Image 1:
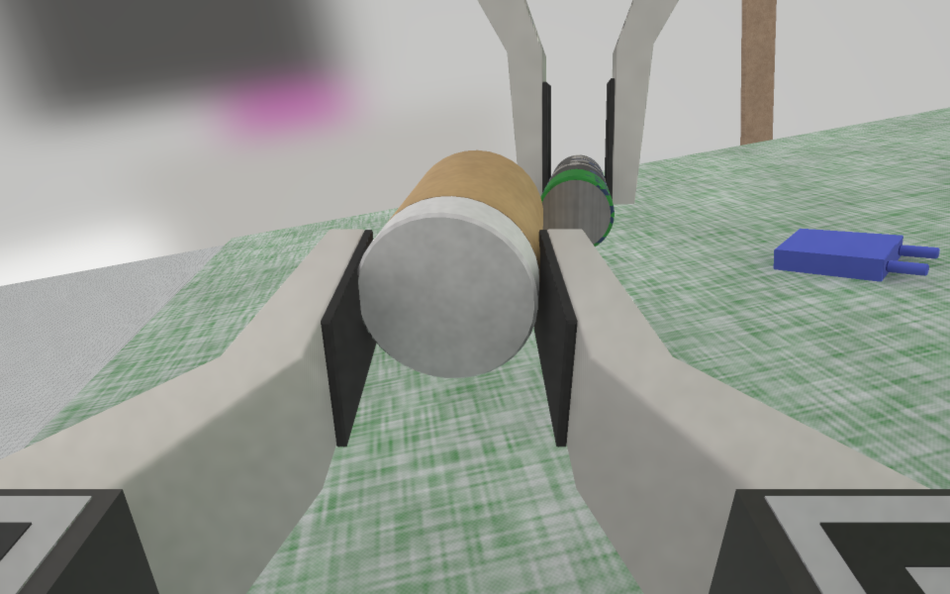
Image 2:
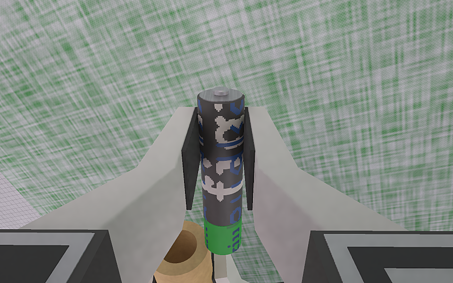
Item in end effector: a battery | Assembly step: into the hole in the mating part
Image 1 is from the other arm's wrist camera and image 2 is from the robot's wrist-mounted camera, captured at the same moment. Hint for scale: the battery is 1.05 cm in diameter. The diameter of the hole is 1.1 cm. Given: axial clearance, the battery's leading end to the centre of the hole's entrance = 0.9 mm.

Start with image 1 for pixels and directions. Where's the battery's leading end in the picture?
[574, 215]

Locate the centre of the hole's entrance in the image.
[477, 216]

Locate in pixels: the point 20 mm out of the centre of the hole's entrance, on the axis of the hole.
[491, 178]

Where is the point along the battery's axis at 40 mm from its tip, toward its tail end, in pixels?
[577, 183]

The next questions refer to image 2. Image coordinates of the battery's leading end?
[223, 241]

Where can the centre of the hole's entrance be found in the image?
[178, 245]

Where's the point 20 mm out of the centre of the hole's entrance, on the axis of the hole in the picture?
[166, 198]

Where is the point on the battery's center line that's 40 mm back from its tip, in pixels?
[221, 111]

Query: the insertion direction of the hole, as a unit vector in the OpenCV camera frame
[0.05, 0.81, 0.58]

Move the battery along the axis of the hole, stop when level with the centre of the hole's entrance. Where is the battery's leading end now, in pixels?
[223, 243]

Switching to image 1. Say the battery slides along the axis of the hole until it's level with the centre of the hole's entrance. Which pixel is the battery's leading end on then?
[574, 217]

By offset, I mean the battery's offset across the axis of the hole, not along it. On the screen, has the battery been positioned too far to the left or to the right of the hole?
It has been positioned too far to the right.

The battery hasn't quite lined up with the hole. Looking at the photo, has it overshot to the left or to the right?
It has overshot to the right.

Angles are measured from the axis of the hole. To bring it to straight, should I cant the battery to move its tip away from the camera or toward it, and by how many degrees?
Tip away from the camera, 9°

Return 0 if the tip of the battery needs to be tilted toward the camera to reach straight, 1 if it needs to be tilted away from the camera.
1

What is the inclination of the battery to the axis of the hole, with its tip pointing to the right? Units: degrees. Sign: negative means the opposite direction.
-4

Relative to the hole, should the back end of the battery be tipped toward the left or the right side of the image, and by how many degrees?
Toward the left side, 4 degrees

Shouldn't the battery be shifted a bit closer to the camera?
No

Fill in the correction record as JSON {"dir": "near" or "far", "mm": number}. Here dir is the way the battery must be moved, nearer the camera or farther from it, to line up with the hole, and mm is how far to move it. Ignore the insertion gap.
{"dir": "far", "mm": 1.7}
